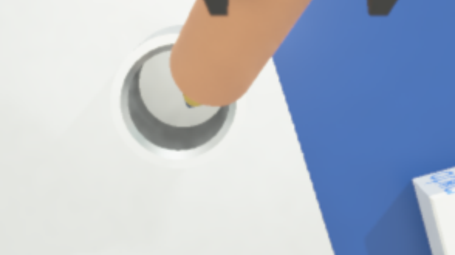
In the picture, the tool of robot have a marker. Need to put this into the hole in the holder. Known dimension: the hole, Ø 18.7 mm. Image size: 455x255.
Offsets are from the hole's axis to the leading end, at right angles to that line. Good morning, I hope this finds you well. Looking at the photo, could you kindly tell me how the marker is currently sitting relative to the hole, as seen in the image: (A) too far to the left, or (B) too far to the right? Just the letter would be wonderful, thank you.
B
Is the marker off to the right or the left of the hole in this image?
The right
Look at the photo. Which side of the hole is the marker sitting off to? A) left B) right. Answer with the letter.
B
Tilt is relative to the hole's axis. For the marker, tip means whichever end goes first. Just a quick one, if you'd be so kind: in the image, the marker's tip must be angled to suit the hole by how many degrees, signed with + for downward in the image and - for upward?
-24.9°
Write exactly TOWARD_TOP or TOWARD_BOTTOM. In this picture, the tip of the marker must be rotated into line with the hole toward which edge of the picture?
TOWARD_TOP
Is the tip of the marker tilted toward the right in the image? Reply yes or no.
no
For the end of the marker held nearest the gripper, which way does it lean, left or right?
right
